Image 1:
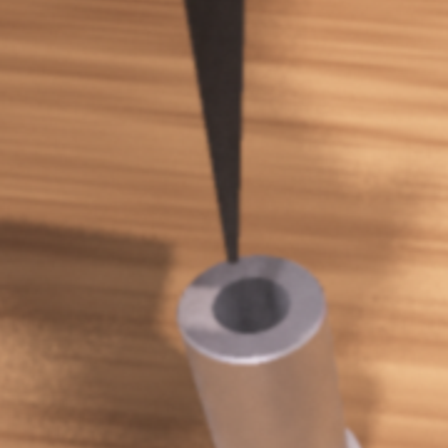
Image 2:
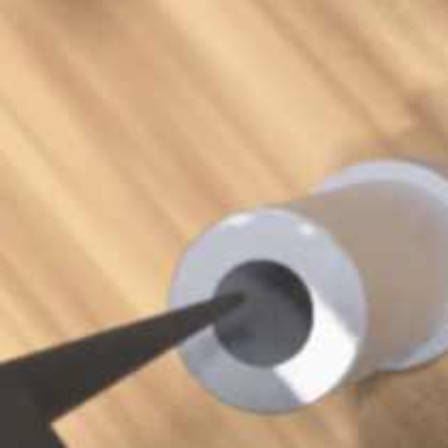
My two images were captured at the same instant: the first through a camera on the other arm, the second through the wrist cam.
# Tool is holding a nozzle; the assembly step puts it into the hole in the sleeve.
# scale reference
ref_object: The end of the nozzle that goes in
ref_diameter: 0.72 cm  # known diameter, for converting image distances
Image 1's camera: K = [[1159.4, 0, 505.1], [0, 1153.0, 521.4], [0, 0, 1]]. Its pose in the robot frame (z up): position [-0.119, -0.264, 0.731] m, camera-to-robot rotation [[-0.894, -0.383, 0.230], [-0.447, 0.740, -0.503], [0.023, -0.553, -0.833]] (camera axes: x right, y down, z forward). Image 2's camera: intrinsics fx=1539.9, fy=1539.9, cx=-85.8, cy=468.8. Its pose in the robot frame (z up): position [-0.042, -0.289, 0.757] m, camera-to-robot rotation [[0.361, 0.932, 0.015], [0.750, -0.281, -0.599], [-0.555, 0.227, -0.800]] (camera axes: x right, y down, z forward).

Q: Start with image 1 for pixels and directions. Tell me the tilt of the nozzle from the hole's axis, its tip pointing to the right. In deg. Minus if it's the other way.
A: -8

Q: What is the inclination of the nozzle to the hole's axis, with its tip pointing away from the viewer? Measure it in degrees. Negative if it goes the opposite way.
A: -12

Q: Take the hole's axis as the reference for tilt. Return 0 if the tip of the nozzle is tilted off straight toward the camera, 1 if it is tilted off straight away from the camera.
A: 0

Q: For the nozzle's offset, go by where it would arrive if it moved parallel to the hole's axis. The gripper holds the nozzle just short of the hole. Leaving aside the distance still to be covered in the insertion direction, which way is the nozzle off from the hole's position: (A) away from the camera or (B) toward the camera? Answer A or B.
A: B
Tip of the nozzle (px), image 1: [233, 261]
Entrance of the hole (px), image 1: [251, 305]
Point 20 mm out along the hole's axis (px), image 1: [224, 187]
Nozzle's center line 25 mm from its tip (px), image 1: [218, 59]
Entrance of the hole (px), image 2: [261, 313]
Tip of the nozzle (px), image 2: [239, 298]
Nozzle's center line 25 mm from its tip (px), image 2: [54, 381]
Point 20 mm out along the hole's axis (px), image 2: [173, 348]
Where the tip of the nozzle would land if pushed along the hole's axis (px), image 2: [288, 280]
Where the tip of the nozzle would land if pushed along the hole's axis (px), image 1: [248, 328]
